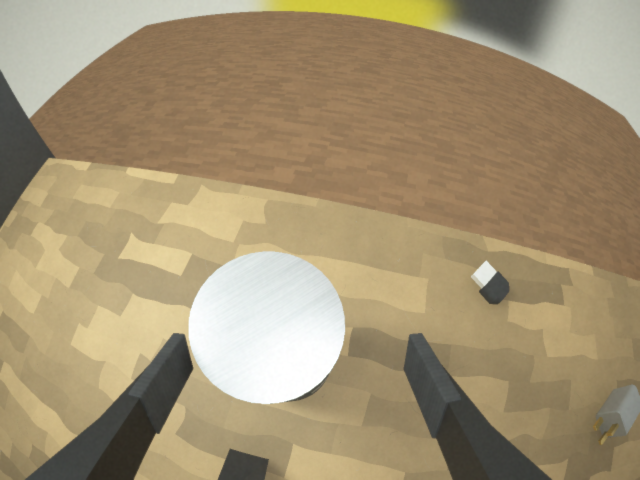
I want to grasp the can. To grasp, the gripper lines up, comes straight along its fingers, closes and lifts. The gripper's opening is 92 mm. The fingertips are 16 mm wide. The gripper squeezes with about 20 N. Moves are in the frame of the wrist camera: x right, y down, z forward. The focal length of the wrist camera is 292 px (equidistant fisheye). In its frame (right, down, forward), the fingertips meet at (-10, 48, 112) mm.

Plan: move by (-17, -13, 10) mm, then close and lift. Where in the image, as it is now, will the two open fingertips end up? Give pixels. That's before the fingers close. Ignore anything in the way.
(164, 314) and (363, 318)

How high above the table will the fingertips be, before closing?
114 mm

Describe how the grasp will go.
It's held firmly, and lifts cleanly.
